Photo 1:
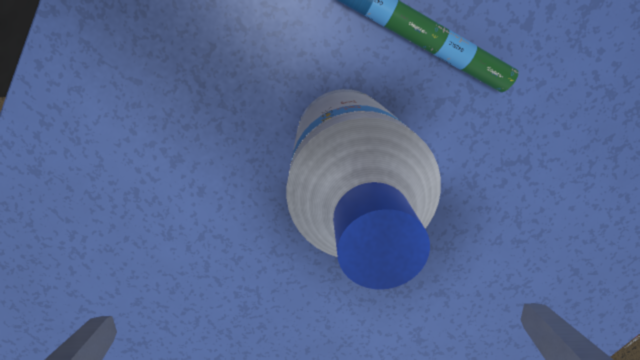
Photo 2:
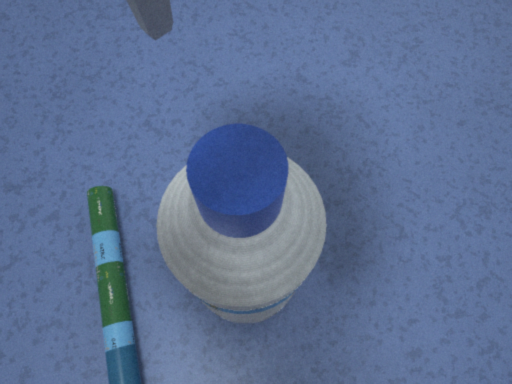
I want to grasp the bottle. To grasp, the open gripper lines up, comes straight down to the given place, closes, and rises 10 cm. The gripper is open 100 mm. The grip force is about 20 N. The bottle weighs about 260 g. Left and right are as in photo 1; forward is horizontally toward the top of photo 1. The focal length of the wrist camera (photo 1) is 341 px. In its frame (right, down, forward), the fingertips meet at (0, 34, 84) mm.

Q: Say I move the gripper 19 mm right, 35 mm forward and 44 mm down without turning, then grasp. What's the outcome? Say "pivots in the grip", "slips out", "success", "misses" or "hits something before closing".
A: misses

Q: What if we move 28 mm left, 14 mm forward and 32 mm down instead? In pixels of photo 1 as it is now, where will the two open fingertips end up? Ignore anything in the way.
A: (68, 215) and (386, 207)

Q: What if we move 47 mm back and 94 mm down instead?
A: (225, 261) and (407, 256)
